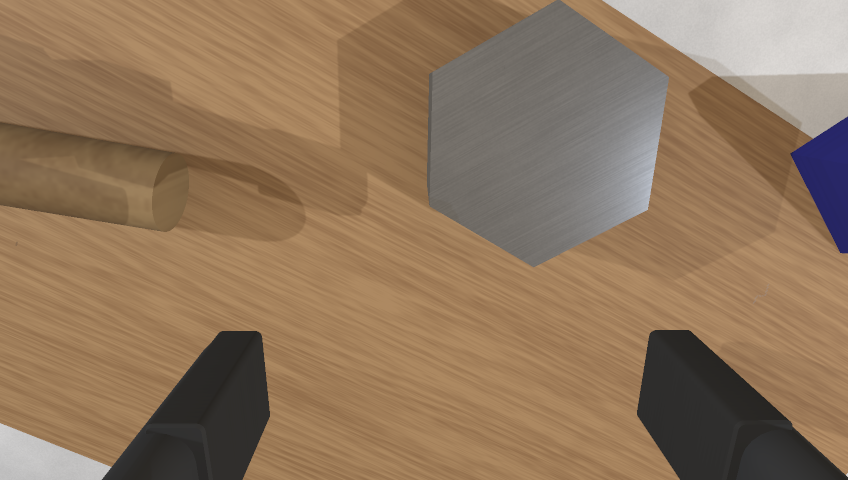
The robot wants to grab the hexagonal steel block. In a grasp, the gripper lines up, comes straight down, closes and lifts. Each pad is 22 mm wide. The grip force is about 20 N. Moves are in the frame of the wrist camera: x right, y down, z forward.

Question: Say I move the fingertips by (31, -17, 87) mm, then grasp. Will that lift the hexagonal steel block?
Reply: No.

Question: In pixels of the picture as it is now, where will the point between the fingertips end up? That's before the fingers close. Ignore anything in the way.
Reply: (516, 279)

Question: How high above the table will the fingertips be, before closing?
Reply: 15 mm
